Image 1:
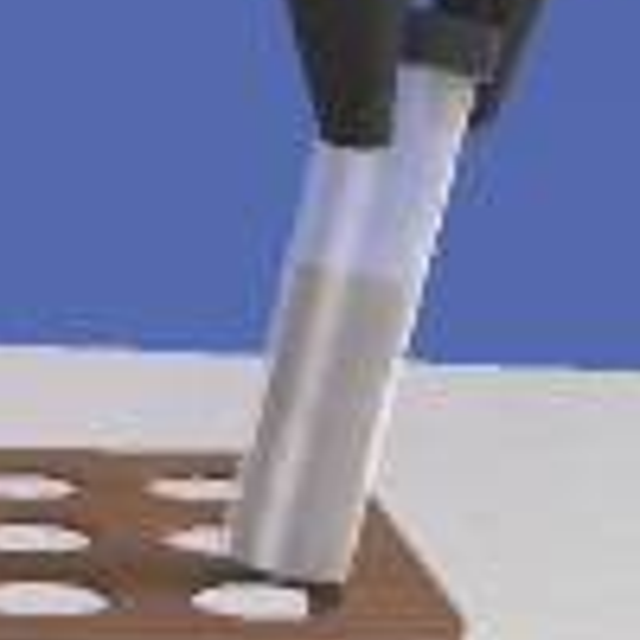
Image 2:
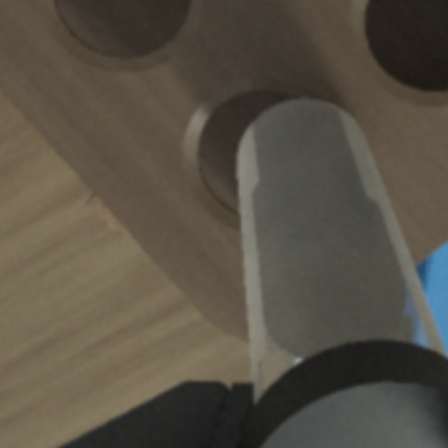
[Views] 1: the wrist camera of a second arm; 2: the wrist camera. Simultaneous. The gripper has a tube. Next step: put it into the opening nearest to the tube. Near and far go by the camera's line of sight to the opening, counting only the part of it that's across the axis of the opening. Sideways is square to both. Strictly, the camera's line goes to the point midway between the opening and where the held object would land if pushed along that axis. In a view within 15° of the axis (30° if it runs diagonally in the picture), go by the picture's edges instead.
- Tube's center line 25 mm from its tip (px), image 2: [318, 230]
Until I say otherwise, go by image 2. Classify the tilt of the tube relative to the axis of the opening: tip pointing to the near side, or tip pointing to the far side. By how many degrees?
1 degree to the near side
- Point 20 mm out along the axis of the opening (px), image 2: [243, 201]
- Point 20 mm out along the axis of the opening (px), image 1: [271, 458]
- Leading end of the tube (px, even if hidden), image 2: [302, 158]
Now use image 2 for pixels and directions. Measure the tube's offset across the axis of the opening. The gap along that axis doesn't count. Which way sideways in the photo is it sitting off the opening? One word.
right
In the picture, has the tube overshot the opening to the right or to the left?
It has overshot to the right.
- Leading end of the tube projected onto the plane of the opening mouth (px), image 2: [304, 154]
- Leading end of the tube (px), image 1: [279, 570]
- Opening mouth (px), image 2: [264, 158]
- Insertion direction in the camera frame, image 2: [0.03, -0.23, 0.97]
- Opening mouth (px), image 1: [261, 592]
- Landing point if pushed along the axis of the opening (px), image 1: [278, 583]
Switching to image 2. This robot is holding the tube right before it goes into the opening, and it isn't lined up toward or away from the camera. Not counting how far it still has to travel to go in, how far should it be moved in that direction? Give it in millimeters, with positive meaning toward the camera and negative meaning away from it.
-2.9 mm
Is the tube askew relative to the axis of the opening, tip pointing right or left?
Left
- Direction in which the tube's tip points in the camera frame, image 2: [-0.15, -0.31, 0.94]
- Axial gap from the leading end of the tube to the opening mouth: 1.9 mm
